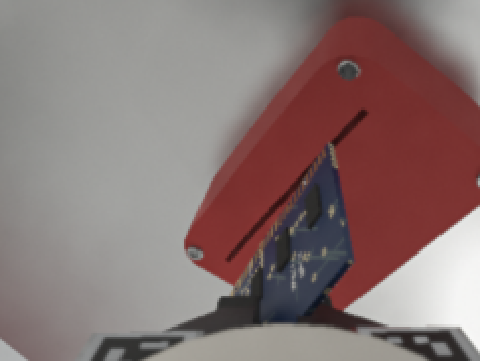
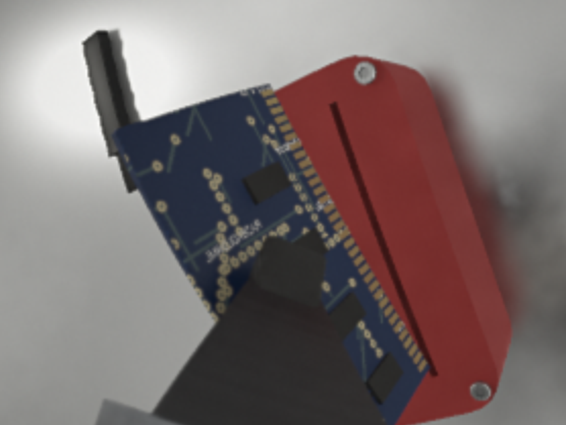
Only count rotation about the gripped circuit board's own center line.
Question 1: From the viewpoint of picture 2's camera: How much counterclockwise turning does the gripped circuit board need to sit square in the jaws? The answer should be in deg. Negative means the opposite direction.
+27.0
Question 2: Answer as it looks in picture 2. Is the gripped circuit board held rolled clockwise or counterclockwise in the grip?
clockwise
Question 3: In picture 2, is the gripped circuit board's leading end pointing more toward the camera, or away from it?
away
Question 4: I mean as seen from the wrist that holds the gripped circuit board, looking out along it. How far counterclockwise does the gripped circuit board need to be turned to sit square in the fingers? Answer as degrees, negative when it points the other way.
+27.0
